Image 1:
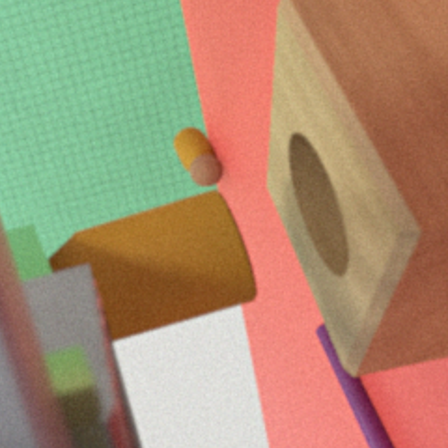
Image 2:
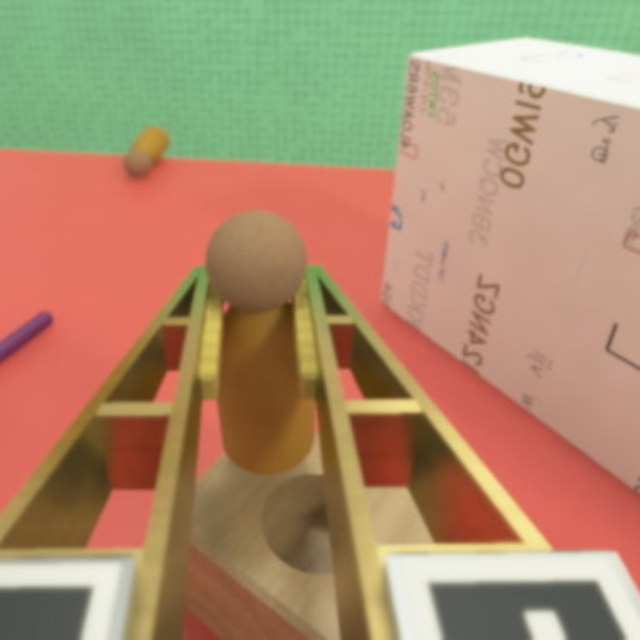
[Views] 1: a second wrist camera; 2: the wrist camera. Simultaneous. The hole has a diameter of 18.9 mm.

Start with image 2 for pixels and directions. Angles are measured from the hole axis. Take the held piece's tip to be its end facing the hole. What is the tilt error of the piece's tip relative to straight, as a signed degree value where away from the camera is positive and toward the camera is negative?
+2°
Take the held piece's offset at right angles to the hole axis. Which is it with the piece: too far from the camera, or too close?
Too far from the camera, 9 mm.
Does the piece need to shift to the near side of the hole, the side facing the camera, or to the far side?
near
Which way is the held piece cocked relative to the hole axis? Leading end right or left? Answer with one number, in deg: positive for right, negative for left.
3
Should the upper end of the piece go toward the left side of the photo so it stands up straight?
No
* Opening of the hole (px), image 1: [315, 203]
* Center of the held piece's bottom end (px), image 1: [236, 243]
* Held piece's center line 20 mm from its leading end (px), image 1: [105, 282]
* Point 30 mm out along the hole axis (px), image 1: [88, 258]
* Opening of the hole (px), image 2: [315, 519]
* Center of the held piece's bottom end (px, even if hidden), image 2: [268, 436]
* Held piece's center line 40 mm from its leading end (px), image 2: [255, 248]
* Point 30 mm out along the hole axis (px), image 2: [323, 390]
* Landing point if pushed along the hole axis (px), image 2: [268, 471]
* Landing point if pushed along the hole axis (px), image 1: [299, 228]
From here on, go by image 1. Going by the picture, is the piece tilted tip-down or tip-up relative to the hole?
tip-up
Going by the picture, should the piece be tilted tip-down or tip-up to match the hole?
tip-down
